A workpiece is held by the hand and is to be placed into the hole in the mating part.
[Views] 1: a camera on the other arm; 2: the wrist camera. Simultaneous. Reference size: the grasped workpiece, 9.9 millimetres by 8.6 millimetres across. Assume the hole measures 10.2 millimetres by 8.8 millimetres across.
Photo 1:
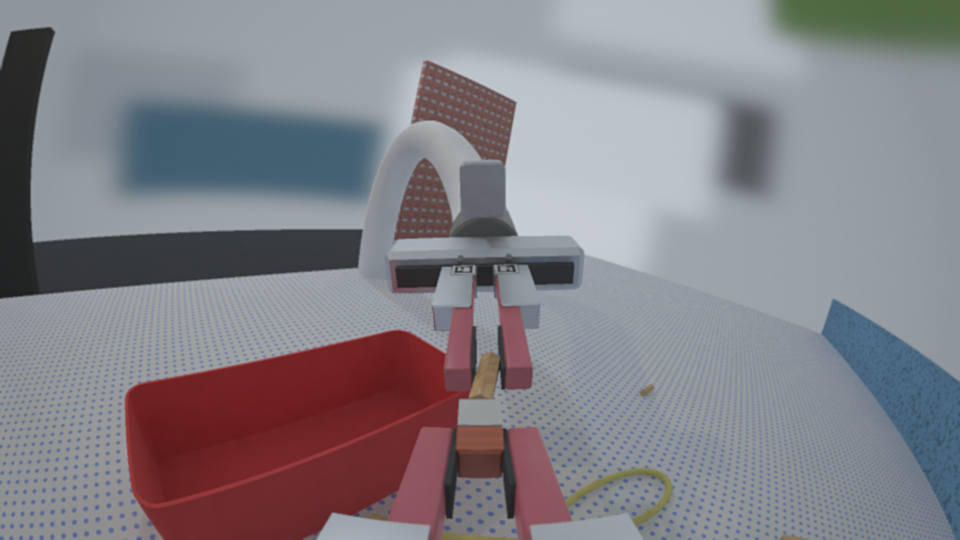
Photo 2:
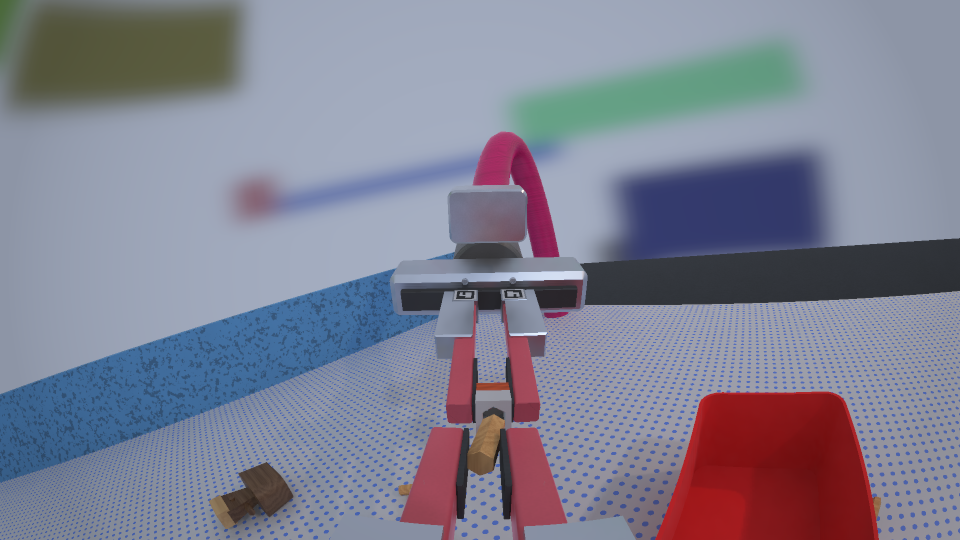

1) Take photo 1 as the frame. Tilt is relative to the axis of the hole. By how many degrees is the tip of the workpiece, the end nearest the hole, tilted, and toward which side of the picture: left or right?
10° to the left
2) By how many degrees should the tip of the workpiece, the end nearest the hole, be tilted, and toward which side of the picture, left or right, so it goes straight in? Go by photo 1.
10° to the right
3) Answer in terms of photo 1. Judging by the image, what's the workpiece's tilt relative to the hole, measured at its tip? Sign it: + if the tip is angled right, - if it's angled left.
-10°
